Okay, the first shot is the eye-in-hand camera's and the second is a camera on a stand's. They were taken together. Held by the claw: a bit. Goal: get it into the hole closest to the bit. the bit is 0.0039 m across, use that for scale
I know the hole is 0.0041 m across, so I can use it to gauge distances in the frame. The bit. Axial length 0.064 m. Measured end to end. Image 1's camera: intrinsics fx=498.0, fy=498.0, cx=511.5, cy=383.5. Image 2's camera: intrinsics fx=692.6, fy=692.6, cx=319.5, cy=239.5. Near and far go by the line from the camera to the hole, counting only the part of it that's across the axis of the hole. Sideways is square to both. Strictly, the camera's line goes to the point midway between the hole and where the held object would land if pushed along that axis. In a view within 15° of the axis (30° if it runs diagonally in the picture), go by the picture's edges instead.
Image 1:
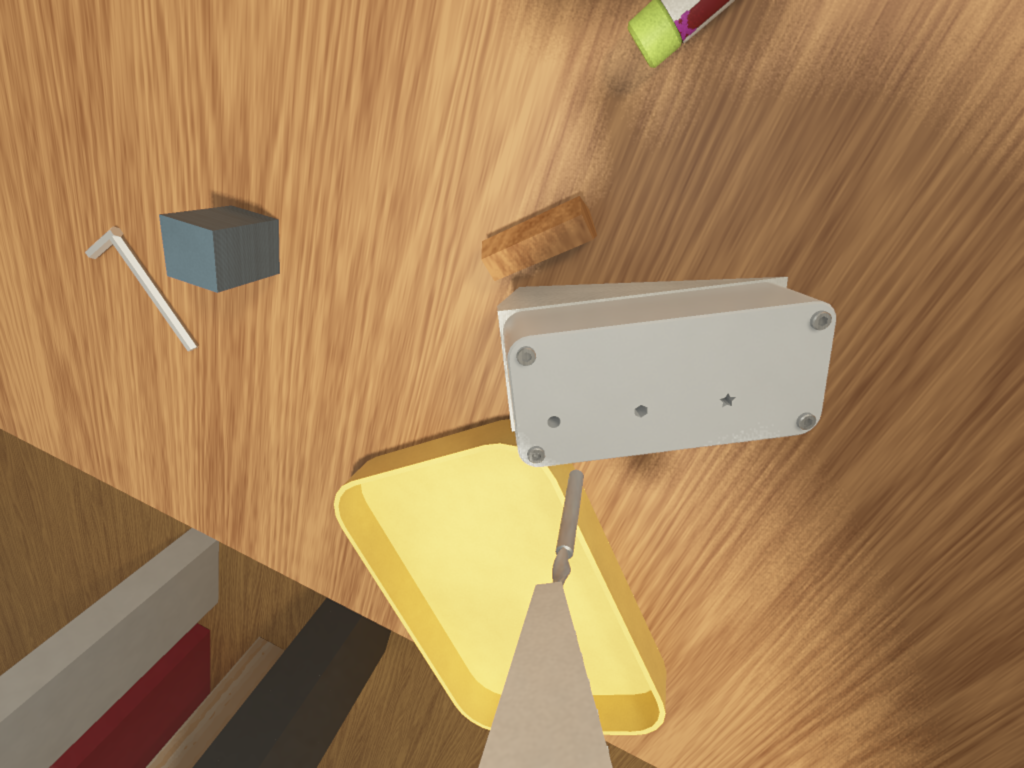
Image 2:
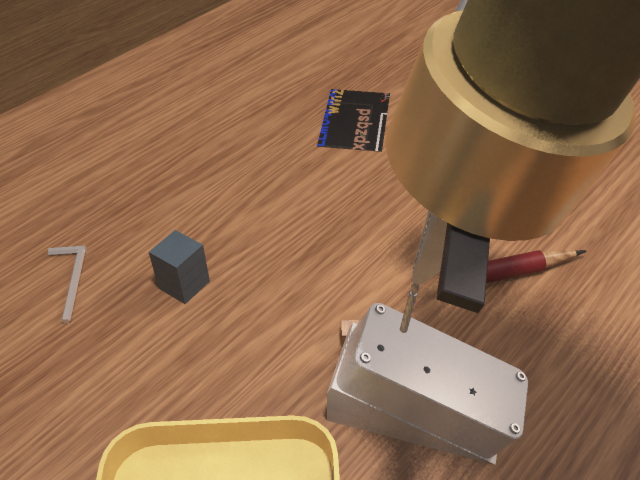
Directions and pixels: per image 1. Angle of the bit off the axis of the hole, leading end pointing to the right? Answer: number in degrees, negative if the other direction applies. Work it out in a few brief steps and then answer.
Leading end at (576, 475)
30 mm back along its center line: (563, 558)
If it were straight, that would be at (603, 556)
The difference has a component of 38.6 px to the left
At about 4.85 px/mm, that's 38.6 / 4.85 = 8.0 mm
Its tail end leans asin(8.0 / 30) = 15° that way, so its leading end points to the right
Final answer: 15
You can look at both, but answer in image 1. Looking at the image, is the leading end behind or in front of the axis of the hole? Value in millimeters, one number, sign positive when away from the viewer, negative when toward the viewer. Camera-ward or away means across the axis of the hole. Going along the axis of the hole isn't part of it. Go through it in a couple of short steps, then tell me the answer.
Image 1: leading end at (576, 475), hole at (553, 422)
Image 2: leading end at (403, 330), hole at (380, 347)
Let g be the gap along the axis, d the offset away from image 1's camera, and s the offset to the right in image 1
s ≈ 1.6 mm
In image 1 it looks 14.9 mm out along the axis: 0.48 g + 0.88 d - 0.01 s = 14.9
In image 2 it looks 13.7 mm out along the axis: 0.62 g - 0.68 d + 0.39 s = 13.7
Solving: g = 24.8 mm, d = 3.4 mm
Final answer: 3.4
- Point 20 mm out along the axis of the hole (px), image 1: (564, 456)
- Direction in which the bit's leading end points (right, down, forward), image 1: [0.21, -0.41, 0.89]
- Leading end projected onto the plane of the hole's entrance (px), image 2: (383, 354)
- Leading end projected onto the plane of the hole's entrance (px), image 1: (561, 429)
